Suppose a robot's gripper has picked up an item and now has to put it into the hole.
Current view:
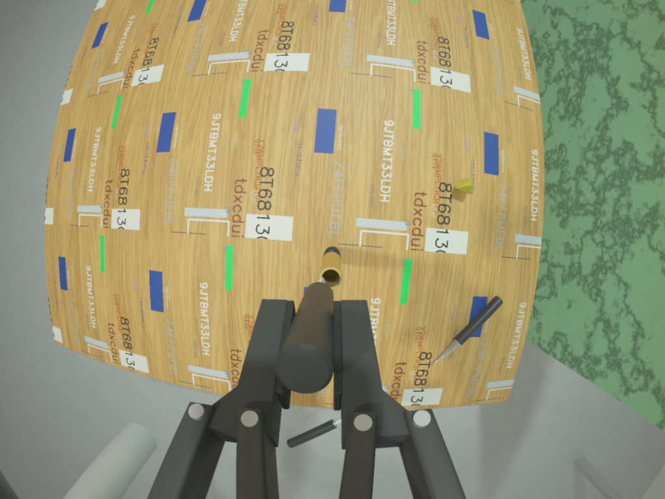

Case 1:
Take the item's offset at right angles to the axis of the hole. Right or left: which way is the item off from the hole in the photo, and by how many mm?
Left, 5 mm
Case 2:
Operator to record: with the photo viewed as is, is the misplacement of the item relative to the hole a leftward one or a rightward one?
Leftward
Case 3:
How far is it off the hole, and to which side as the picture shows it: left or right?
5 mm to the left
